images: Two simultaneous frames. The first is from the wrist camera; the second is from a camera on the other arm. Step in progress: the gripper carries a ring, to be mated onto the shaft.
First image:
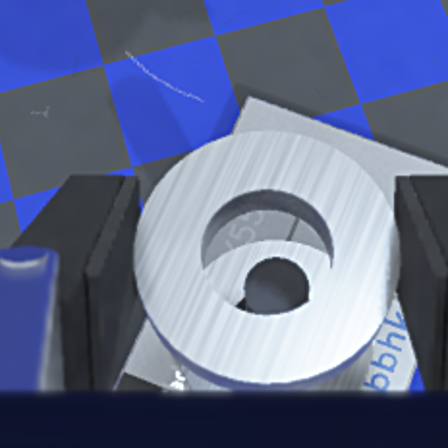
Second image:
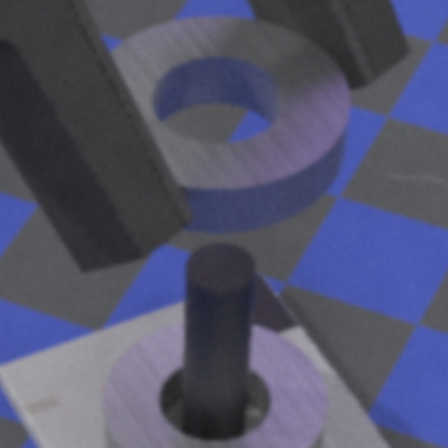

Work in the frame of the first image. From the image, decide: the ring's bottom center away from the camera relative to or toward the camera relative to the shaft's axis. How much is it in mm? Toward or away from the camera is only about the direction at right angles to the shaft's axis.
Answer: Toward, 3.0 mm
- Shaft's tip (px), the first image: (276, 288)
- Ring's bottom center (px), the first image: (267, 269)
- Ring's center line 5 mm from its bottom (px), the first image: (267, 256)
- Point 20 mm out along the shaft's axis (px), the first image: (277, 243)
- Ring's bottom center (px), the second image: (215, 145)
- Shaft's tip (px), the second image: (220, 267)
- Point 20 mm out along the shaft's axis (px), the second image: (226, 148)
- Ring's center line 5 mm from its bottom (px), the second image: (216, 113)
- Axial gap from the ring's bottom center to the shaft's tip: 17.9 mm
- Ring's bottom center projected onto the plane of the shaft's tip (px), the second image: (211, 252)
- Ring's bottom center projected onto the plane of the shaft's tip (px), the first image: (267, 307)
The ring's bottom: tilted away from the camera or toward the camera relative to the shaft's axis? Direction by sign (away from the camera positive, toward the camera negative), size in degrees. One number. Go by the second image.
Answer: 0
